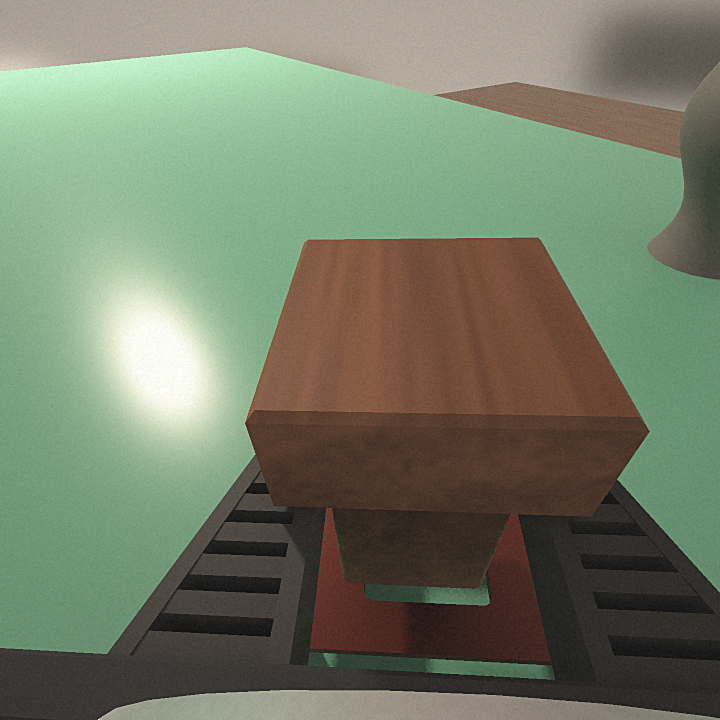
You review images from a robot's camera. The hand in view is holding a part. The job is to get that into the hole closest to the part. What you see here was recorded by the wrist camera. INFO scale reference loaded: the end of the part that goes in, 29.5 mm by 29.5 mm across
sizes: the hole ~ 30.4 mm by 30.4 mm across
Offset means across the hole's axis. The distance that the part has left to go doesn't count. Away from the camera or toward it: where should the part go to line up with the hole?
Away from it
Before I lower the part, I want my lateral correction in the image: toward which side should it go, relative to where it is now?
The right.
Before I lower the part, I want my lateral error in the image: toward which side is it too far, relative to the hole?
The left.
